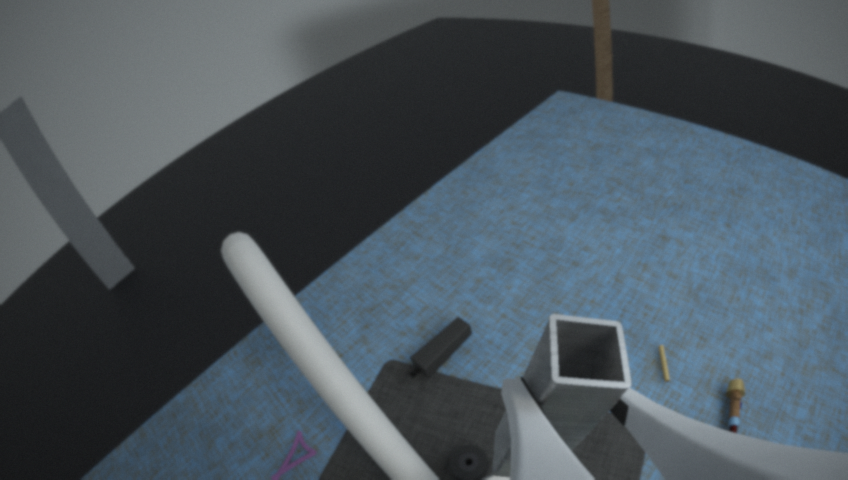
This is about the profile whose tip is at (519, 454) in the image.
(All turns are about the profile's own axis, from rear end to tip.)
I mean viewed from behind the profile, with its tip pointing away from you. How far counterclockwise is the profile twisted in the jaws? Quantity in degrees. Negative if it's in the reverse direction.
-8.4
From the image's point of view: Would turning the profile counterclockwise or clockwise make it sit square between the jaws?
Counterclockwise
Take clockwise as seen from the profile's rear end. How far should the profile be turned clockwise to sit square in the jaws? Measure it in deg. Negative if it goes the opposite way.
-8.4
